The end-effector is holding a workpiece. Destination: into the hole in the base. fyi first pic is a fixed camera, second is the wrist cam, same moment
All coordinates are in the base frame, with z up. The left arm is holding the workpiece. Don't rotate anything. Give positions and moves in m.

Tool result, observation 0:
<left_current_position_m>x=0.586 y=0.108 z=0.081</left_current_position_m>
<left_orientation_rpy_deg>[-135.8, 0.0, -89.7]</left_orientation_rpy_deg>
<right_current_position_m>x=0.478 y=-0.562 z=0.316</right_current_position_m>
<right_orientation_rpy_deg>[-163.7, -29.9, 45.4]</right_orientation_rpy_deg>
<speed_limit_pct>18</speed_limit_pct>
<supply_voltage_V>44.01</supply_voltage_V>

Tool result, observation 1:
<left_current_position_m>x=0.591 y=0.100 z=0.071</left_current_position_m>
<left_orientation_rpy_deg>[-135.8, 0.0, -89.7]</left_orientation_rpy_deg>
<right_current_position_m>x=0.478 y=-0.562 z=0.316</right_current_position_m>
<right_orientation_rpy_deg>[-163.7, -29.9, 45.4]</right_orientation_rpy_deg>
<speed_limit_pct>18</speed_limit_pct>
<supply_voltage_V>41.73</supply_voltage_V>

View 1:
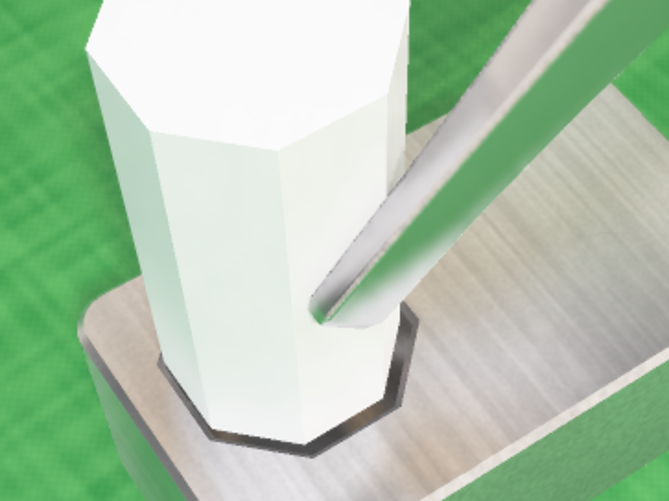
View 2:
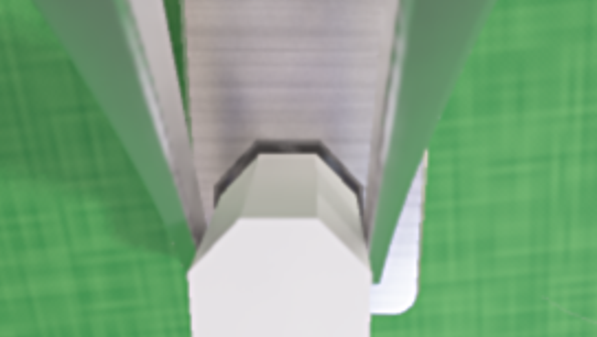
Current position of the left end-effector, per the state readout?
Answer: x=0.591 y=0.100 z=0.071
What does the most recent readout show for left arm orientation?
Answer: [-135.8, 0.0, -89.7]
